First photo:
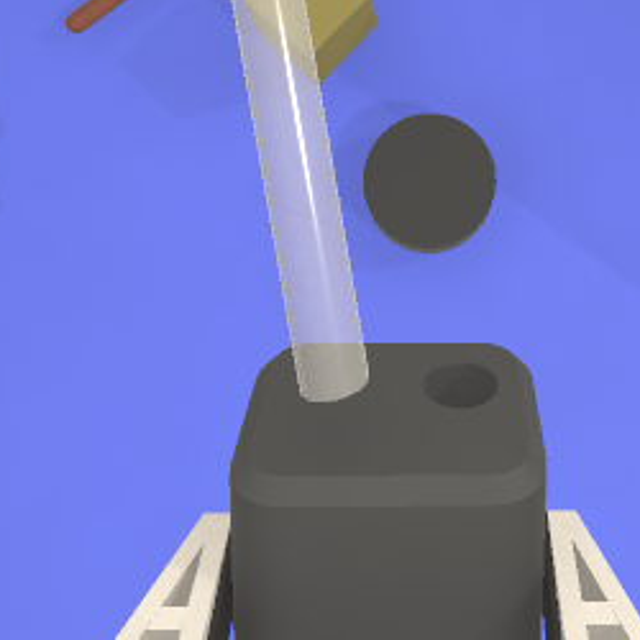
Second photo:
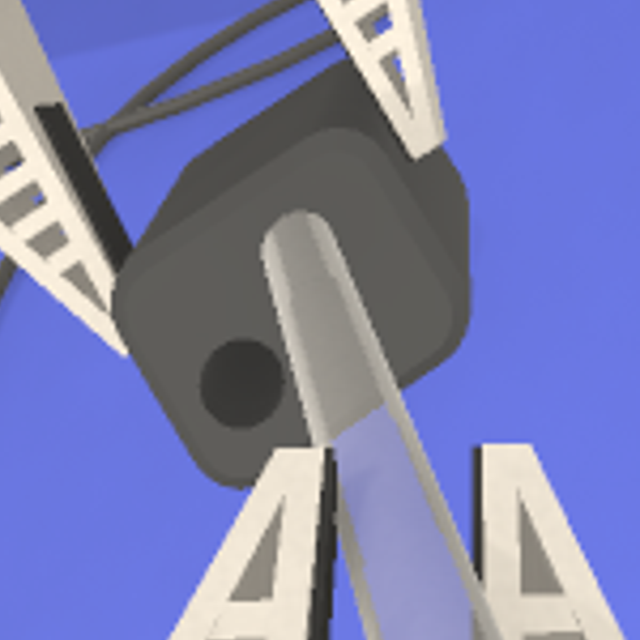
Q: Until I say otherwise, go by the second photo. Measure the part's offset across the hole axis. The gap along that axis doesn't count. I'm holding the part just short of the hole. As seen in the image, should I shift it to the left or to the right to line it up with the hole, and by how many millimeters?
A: To the left, 1 mm

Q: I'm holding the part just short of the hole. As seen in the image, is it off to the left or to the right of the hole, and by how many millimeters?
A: To the right, 1 mm

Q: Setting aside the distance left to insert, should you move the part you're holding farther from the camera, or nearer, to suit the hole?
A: Farther

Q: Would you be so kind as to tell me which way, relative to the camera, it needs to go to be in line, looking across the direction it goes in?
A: Away from the camera

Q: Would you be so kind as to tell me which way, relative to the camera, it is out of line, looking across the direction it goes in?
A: Toward the camera

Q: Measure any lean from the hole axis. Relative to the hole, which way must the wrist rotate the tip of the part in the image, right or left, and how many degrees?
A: Right, 11.5 degrees
